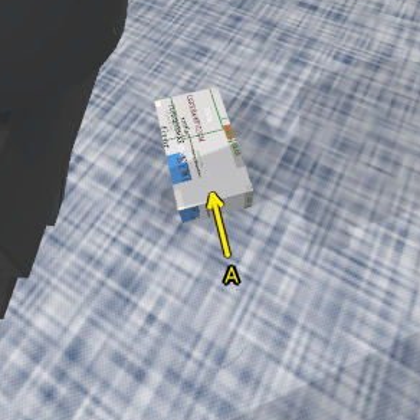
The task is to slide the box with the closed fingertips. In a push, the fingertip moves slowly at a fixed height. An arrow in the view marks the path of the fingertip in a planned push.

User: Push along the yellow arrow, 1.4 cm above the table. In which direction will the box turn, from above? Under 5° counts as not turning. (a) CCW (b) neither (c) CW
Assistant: b

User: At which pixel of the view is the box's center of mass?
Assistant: [201, 151]

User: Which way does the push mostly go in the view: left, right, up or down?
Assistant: up

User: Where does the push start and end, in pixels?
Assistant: From [227, 255] to [212, 194]
